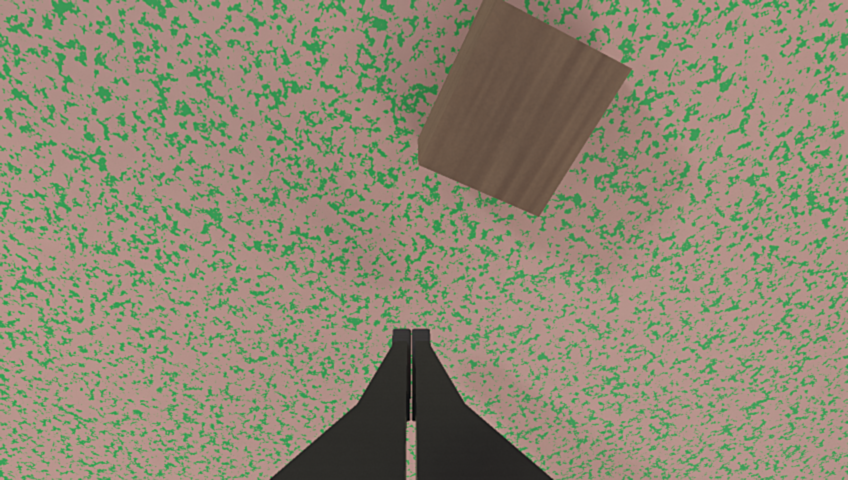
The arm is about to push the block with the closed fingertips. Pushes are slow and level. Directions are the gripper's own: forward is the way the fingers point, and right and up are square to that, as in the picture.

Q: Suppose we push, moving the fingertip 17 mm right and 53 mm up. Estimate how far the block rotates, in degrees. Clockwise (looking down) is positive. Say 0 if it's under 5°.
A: 0

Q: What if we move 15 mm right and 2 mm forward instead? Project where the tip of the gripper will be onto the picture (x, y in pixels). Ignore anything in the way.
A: [466, 338]
